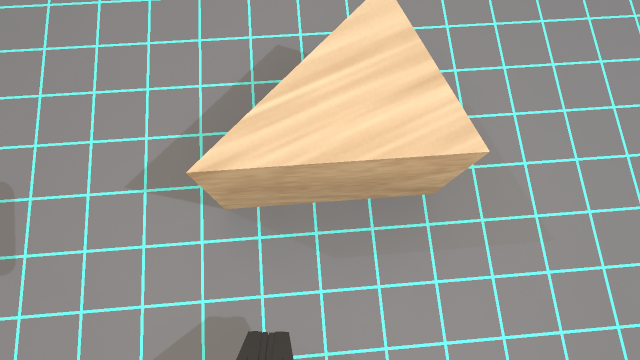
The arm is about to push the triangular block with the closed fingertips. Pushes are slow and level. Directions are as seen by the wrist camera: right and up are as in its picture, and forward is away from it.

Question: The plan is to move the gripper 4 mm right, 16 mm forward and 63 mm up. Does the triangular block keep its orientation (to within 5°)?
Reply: No

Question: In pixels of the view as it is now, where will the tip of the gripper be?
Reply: (290, 116)

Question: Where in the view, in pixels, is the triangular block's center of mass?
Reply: (347, 131)
